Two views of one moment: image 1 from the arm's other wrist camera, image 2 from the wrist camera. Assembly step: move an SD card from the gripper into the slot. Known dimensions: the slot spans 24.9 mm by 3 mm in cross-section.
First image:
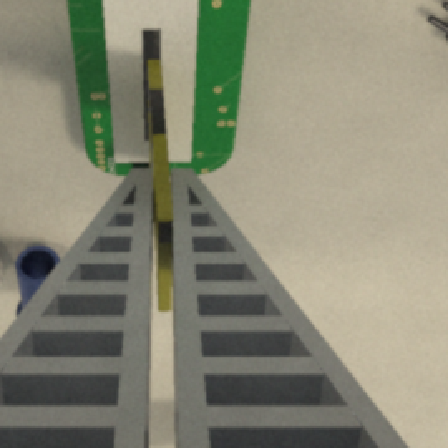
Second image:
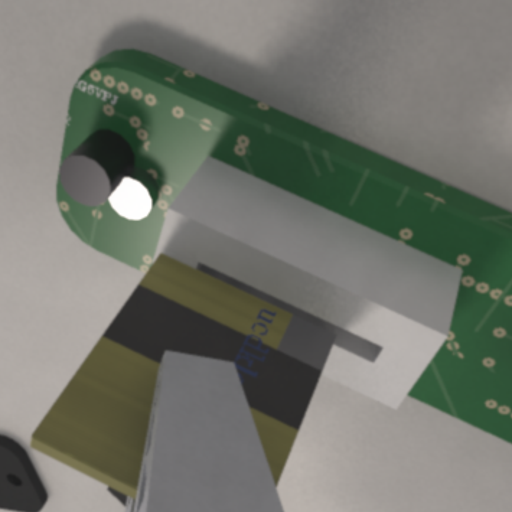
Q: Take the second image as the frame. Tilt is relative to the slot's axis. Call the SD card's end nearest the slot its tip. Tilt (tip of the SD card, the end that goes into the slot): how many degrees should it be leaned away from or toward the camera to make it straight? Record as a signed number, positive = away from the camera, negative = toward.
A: 2°

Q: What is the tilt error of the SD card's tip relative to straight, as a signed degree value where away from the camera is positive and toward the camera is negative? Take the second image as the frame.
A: -2°

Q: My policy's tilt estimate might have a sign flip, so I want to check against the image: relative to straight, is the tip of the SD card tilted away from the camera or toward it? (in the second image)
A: The tip is tilted toward the camera.

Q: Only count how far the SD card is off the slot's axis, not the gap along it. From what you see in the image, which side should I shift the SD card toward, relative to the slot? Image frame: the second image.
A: The right

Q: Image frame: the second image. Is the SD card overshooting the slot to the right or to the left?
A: left
